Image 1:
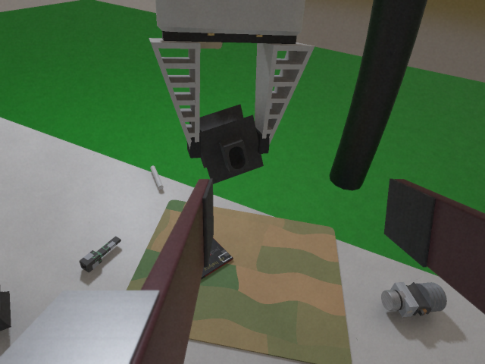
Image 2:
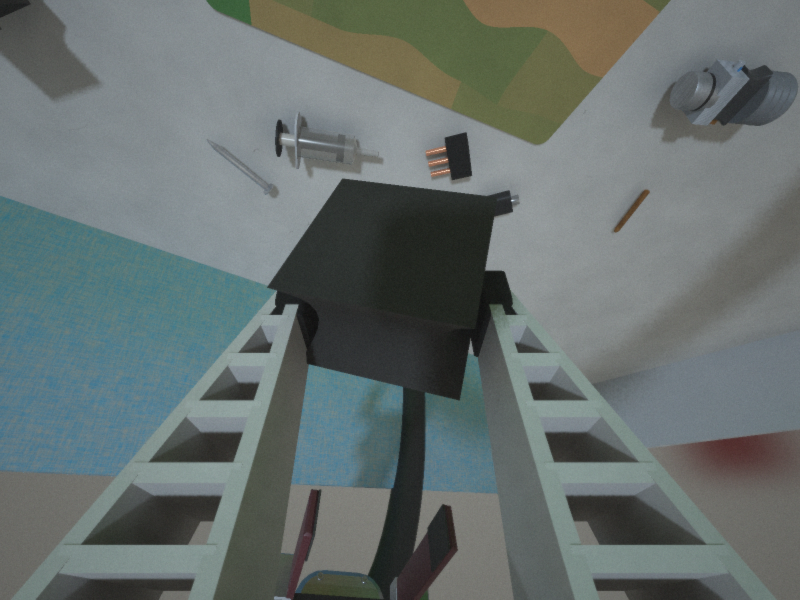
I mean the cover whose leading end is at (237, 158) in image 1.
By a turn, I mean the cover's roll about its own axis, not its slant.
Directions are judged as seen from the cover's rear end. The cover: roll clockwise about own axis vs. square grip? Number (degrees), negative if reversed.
+16
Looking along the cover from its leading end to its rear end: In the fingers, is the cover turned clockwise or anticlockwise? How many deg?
16° anticlockwise
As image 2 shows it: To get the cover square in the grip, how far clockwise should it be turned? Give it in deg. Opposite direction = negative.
-16
